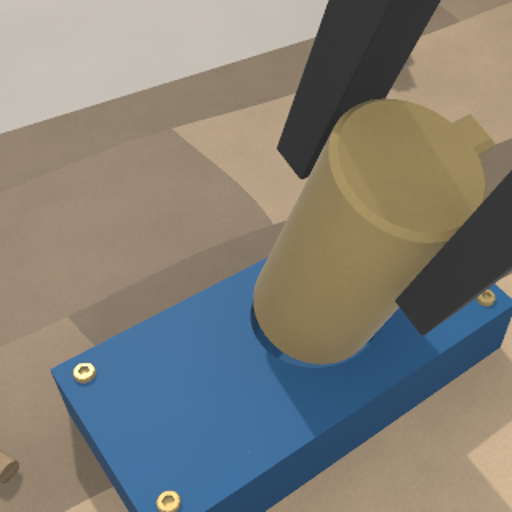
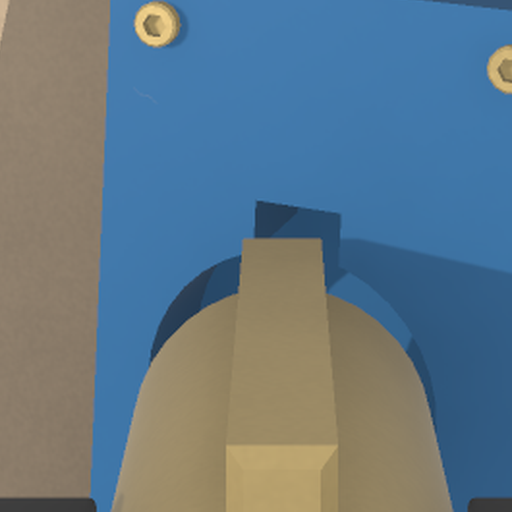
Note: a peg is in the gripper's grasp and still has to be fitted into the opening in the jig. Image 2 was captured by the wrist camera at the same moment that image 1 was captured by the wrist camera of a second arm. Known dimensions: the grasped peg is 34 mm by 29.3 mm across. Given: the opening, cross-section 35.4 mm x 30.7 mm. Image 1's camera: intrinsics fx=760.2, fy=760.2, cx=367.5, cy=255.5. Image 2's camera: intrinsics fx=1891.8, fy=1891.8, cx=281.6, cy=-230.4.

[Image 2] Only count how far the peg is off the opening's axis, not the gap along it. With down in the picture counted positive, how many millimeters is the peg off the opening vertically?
1.2 mm
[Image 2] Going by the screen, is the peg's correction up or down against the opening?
The correction is up on the screen.
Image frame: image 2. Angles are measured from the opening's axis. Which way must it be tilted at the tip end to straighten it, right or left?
right
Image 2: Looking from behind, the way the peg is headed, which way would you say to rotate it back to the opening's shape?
Clockwise.
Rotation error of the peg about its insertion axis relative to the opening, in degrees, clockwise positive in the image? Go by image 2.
-4
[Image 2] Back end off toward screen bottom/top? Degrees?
Toward screen top, 4°
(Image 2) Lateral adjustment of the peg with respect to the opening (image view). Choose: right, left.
Left
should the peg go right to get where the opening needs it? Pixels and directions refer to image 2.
no
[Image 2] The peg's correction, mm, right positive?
-0.9 mm
